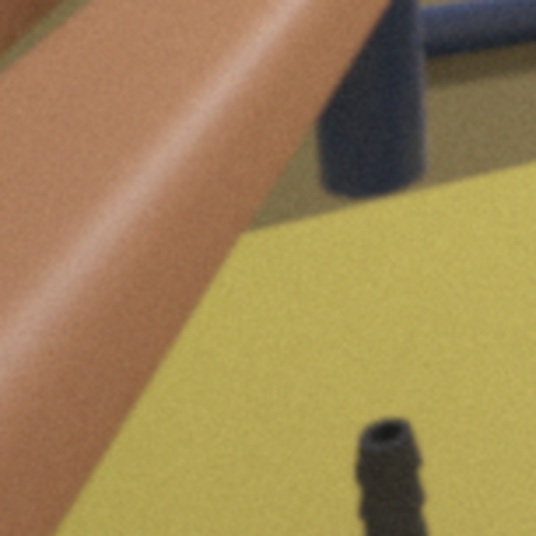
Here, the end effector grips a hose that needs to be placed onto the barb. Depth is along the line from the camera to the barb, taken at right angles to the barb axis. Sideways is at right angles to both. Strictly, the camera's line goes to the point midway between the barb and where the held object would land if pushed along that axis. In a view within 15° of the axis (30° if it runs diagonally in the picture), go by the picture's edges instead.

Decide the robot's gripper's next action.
Move the hose 0.9 mm left and 3.0 mm towards the camera. Then guide it straight on.

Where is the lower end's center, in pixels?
[374, 174]

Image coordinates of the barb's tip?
[385, 433]

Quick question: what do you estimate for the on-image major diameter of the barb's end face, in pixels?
57 px

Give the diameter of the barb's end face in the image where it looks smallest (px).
31 px

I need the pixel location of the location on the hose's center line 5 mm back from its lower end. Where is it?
[370, 111]

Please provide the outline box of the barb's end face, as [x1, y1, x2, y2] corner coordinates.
[357, 416, 412, 450]

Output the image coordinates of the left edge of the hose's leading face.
[318, 184]

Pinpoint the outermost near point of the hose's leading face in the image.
[377, 201]

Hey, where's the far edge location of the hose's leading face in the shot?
[372, 148]

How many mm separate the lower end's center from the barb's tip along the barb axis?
19.0 mm

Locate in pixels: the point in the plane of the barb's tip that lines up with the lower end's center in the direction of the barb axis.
[396, 404]
